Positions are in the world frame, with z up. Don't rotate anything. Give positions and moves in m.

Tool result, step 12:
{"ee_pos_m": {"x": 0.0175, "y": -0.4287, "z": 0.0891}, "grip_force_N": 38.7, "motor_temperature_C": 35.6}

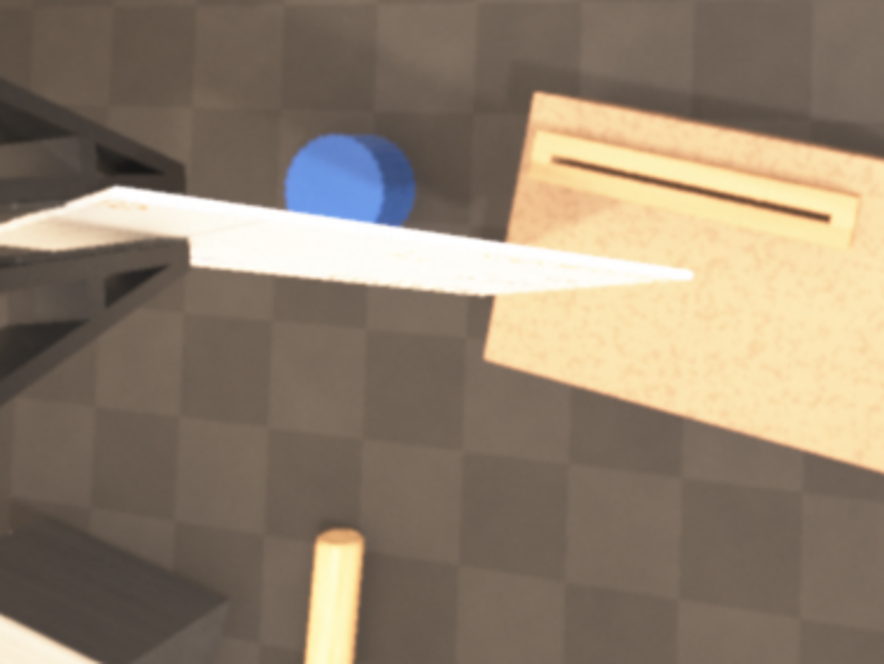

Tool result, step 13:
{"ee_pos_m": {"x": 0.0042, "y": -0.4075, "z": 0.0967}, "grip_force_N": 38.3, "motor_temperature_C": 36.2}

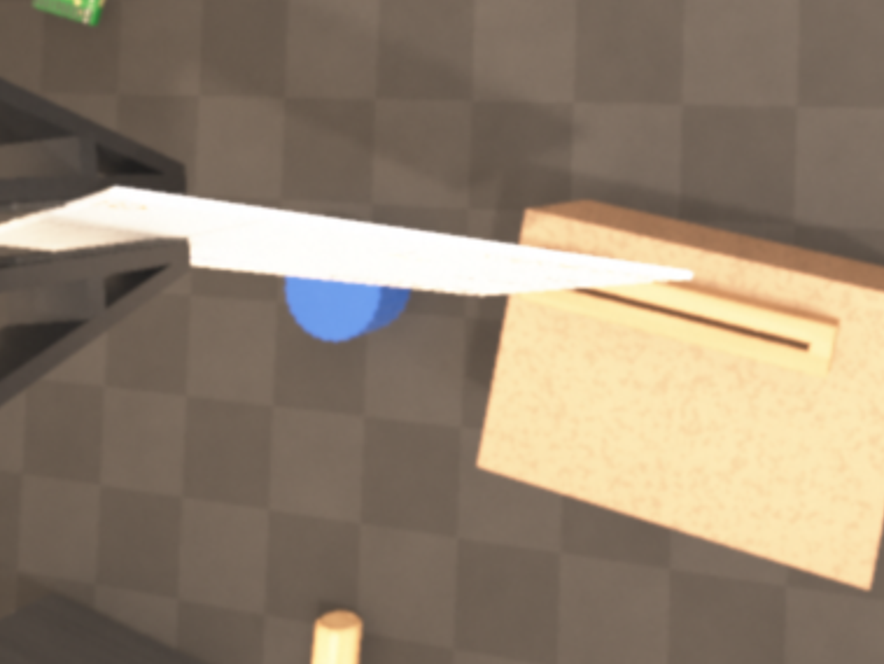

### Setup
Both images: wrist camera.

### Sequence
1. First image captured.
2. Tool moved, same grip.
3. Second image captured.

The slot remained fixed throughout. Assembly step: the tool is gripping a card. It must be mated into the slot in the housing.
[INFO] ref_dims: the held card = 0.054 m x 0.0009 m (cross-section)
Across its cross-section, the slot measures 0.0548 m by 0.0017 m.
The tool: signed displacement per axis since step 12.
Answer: {"x": -0.0133, "y": 0.0212, "z": 0.0076}
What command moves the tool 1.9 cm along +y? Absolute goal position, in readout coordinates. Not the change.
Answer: {"x": 0.0042, "y": -0.3885, "z": 0.0967}
